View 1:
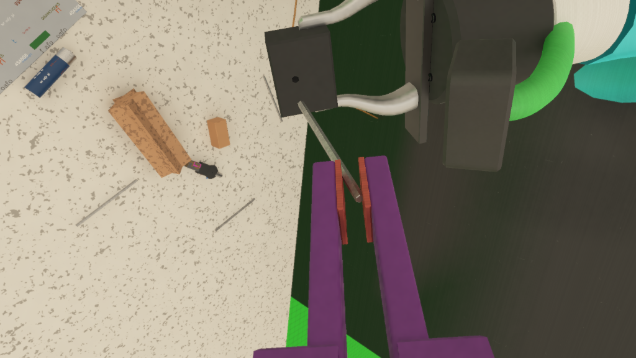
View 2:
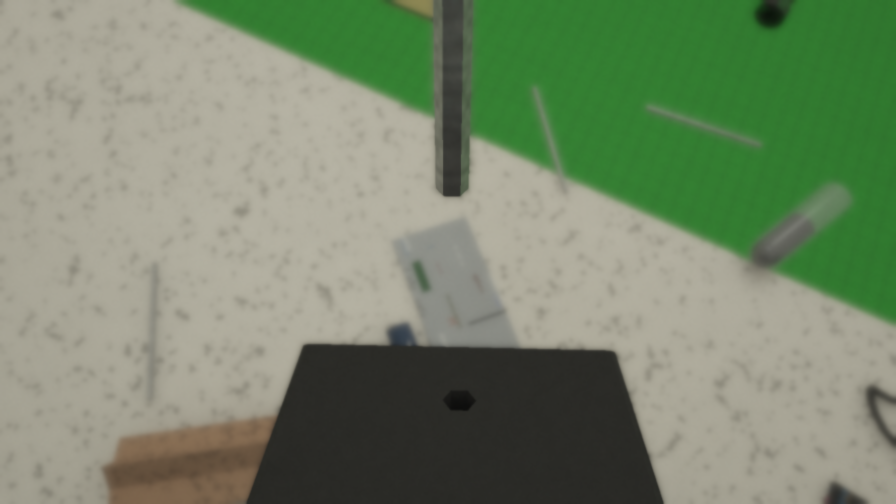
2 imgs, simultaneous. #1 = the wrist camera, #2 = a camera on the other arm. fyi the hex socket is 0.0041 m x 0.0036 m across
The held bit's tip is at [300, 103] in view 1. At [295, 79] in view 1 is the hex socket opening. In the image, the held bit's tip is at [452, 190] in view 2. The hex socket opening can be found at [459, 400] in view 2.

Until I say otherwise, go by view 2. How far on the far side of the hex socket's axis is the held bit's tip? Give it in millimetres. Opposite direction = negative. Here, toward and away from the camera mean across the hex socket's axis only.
0

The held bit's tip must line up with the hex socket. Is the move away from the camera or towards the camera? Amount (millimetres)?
0 mm

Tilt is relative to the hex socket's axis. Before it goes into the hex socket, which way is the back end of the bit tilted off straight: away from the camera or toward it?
The back end is tilted 9° toward the camera.

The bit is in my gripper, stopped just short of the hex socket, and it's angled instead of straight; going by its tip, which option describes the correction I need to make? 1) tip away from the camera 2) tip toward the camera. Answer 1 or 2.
2
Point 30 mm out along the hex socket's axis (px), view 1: [301, 103]
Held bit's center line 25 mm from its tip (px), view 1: [315, 127]
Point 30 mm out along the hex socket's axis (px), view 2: [464, 168]
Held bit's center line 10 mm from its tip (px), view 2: [452, 97]
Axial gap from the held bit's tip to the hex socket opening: 28 mm
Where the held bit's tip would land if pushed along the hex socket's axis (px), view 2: [449, 399]
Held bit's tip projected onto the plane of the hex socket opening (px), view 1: [295, 81]

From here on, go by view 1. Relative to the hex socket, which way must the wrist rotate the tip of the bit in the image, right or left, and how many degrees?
Right, 9 degrees

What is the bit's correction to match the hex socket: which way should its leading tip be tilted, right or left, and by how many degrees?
Right, 9 degrees
